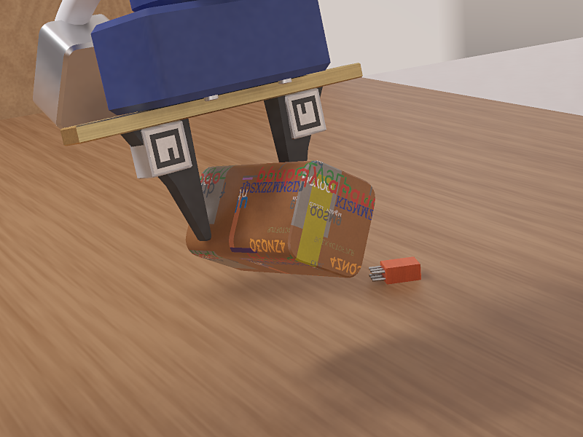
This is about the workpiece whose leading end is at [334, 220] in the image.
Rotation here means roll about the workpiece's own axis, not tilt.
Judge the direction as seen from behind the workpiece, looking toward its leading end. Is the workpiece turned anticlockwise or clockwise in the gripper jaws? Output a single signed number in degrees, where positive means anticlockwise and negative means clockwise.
+31
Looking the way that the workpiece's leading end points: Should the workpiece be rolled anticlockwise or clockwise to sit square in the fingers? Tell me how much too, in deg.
clockwise, 31°
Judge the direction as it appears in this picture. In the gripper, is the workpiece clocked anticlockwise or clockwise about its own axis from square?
clockwise
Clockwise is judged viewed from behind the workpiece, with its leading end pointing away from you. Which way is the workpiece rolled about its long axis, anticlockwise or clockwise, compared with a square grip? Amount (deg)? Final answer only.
anticlockwise, 31°
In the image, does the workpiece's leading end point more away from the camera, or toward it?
toward
